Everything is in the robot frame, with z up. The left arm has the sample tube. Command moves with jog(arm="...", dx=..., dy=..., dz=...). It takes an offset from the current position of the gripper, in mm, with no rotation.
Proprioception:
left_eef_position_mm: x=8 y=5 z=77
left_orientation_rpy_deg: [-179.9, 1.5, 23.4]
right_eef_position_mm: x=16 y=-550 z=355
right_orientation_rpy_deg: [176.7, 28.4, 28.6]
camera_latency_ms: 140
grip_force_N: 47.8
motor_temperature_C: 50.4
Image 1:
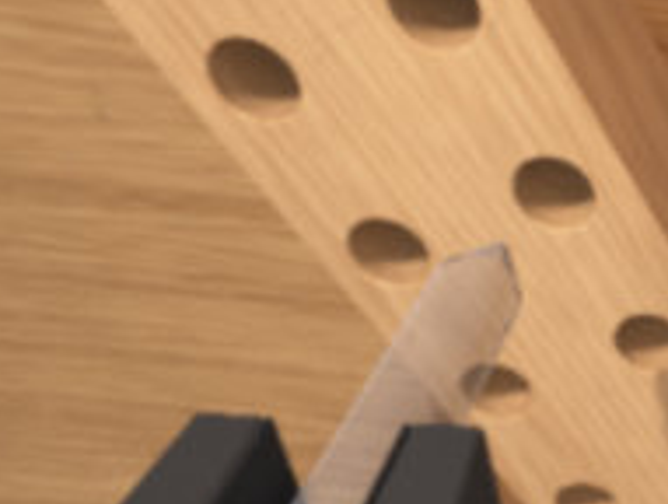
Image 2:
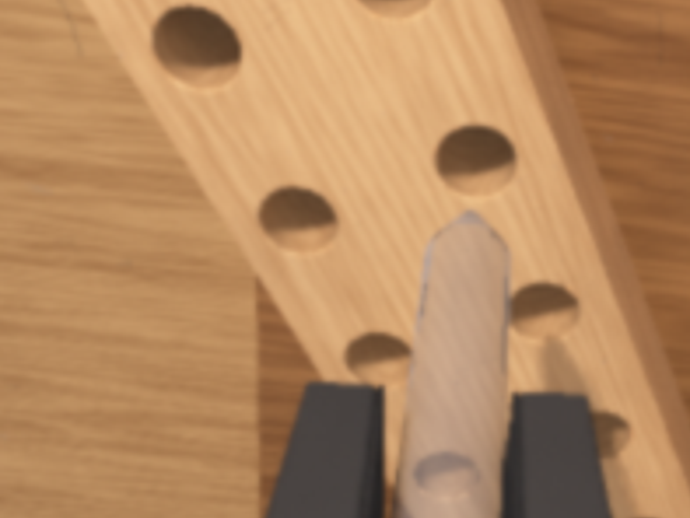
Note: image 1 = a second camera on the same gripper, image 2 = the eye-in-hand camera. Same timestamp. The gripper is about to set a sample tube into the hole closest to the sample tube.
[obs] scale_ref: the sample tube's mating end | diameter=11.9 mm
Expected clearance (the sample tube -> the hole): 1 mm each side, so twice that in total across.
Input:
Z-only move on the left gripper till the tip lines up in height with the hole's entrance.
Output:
jog(arm="left", dx=0, dy=0, dz=-28)
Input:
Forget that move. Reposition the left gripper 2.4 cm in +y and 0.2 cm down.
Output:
jog(arm="left", dx=0, dy=24, dz=-2)
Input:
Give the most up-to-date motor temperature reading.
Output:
50.4 C
